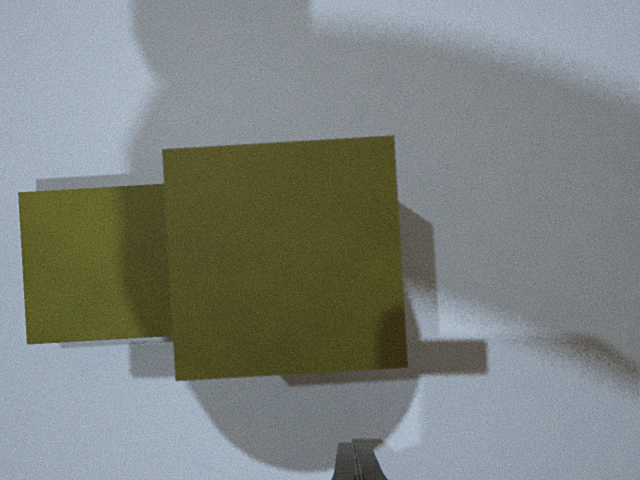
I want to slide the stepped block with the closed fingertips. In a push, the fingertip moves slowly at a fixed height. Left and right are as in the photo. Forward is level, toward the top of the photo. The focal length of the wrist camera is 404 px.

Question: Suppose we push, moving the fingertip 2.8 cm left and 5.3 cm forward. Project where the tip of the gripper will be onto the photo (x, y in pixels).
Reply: (266, 296)

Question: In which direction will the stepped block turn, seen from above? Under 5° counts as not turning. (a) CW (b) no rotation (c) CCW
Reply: b
